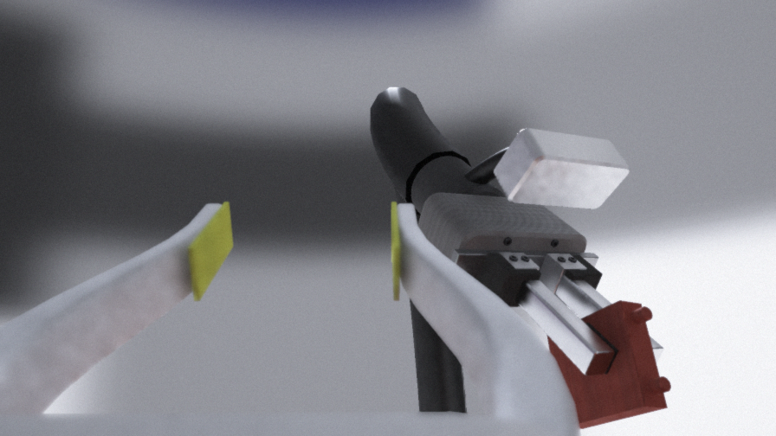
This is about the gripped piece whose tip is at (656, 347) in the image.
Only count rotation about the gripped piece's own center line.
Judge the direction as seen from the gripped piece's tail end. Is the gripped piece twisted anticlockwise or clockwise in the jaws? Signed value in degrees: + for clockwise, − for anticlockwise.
-8
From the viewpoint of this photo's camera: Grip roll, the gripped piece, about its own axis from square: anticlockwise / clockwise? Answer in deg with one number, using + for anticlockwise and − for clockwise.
-8
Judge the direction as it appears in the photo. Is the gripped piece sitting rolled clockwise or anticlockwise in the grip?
Clockwise
